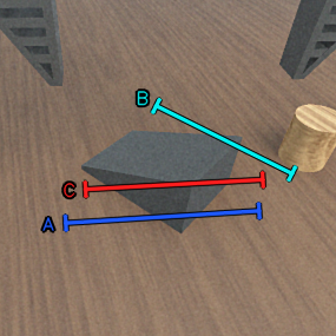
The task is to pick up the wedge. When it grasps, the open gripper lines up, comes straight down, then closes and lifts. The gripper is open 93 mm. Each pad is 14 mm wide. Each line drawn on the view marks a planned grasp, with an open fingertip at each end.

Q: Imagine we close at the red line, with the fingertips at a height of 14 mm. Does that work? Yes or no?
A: No
